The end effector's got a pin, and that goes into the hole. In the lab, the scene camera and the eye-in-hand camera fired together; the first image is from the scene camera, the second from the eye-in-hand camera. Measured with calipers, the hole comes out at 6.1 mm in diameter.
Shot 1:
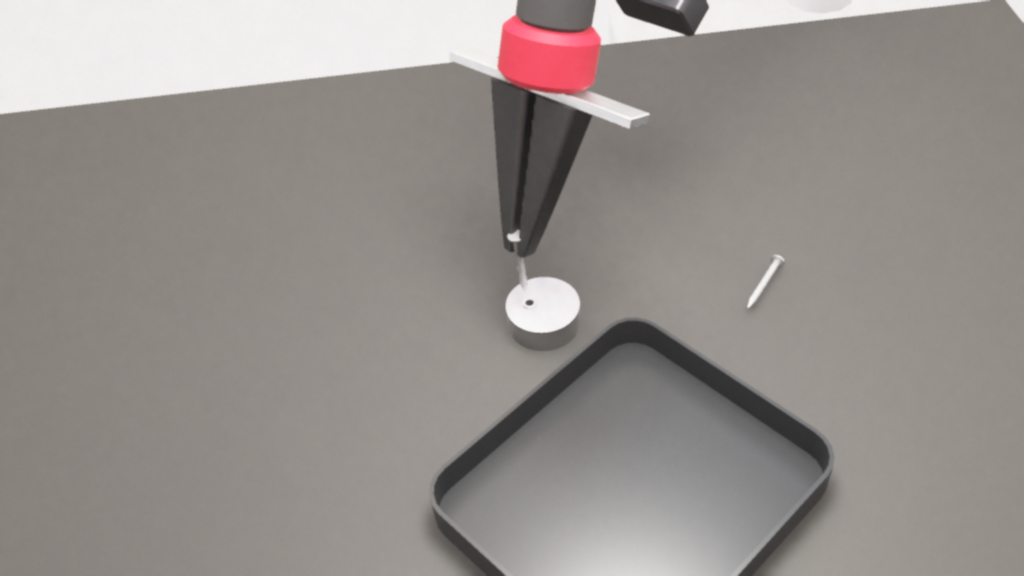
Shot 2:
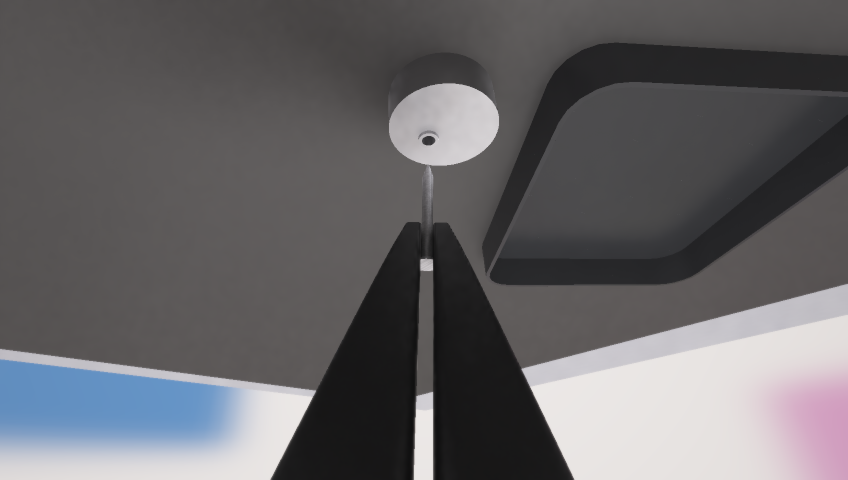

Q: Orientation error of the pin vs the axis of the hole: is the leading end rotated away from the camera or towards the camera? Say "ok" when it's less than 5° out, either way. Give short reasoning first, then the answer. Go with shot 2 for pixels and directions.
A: If it were straight, the pin would be seen about 49° from end-on
It's seen about 49° from end-on
Its back end leans 49 - 49 = 0°
Answer: ok
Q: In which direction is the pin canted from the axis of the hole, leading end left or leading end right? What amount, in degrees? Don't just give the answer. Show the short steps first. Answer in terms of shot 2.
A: Leading end at (428, 164)
30 mm back along its center line: (427, 221)
If it were straight, that would be at (432, 221)
The difference has a component of 4.7 px left
At about 2.47 px/mm, that's 4.7 / 2.47 = 1.9 mm
Its back end leans asin(1.9 / 30) = 4° that way, so its leading end points right
Answer: Right, 4°
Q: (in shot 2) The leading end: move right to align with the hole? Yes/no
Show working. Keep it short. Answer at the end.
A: Leading end at (428, 164), hole at (428, 140)
Gap along the axis ≈ 12.2 mm
Pushed straight in, it lands at (426, 144)
Its miss has a component of 2.1 px left
Scale that way ≈ 2.2 px/mm
Offset = 2.1 / 2.2 = 1.0 mm
Answer: Yes
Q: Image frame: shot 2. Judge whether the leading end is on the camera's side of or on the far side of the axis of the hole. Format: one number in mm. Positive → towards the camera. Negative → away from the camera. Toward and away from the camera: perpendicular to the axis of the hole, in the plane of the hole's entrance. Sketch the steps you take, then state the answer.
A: Shot 2: leading end at (428, 164), hole at (428, 140)
Shot 1: leading end at (525, 291), hole at (529, 302)
Let g be the gap along the axis, d the offset away from shot 2's camera, and s the offset to the right in shot 2
s ≈ -1.0 mm
In shot 2 it looks 10.3 mm out along the axis: 0.72 g + 0.7 d = 10.3
In shot 1 it looks 7.4 mm out along the axis: 0.67 g - 0.57 d - 0.48 s = 7.4
Solving: g = 12.2 mm, d = 2.2 mm
Answer: -2.2
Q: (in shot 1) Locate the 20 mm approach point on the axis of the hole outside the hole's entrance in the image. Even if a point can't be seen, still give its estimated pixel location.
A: (527, 282)
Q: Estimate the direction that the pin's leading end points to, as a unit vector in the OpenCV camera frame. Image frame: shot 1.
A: [0.12, 0.70, 0.70]
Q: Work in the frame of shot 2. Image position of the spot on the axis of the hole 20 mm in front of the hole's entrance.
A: (431, 175)
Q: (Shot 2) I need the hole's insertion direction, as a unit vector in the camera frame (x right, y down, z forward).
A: [-0.05, -0.86, 0.52]
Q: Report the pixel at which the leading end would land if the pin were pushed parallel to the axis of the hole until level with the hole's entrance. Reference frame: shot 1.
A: (526, 304)
